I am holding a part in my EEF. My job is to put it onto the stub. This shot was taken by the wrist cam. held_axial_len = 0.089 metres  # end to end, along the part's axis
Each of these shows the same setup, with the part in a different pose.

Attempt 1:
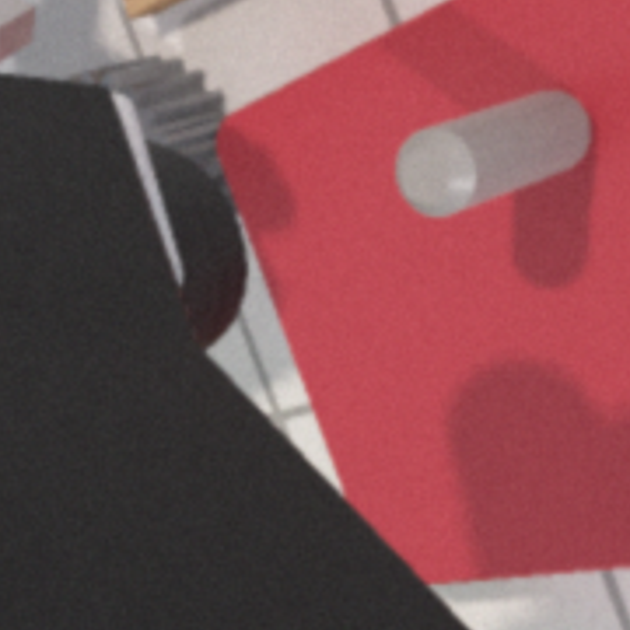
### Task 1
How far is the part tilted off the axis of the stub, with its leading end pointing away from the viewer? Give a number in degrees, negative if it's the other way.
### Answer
11
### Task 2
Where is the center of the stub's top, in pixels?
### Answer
(424, 176)
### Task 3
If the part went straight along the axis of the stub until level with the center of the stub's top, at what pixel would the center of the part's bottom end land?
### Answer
(410, 160)

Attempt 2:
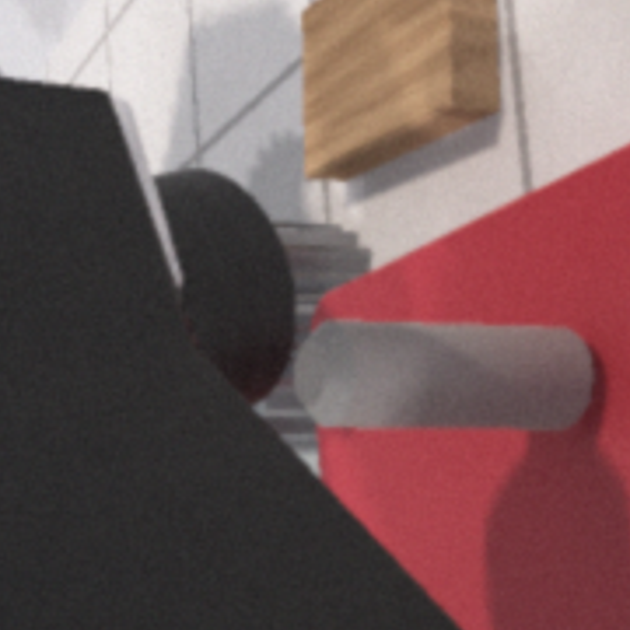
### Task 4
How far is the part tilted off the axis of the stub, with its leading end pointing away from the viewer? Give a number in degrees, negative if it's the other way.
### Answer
17
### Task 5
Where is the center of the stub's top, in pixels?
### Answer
(309, 373)
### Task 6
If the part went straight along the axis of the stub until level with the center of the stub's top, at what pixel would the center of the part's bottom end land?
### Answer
(329, 295)

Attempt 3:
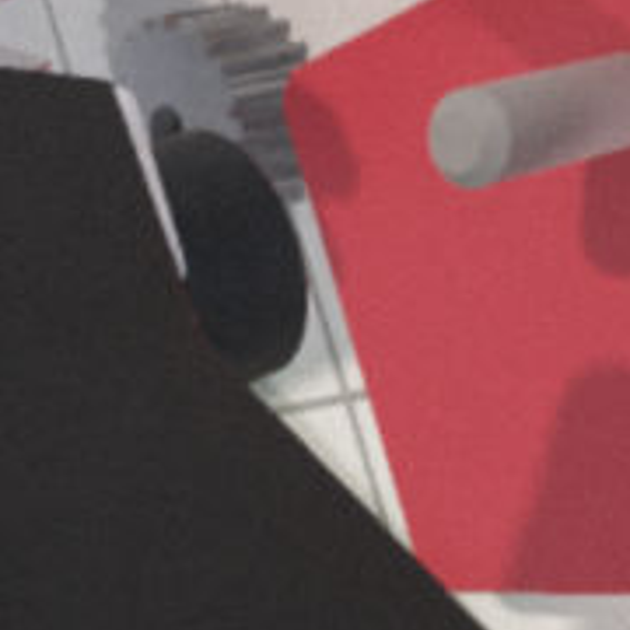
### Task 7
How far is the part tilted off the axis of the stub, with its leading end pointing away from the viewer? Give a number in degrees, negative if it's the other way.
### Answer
-9
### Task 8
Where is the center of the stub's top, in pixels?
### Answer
(454, 142)
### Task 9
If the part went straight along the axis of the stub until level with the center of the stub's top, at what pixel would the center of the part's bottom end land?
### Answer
(502, 178)

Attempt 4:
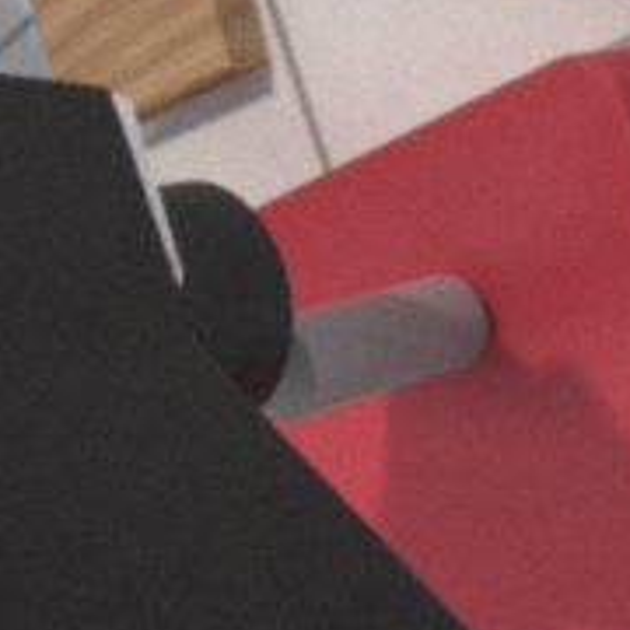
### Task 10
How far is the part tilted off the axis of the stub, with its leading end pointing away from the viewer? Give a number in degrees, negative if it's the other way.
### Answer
2
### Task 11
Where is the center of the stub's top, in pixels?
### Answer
(261, 375)
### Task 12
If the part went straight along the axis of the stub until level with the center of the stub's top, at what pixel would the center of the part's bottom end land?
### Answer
(278, 284)
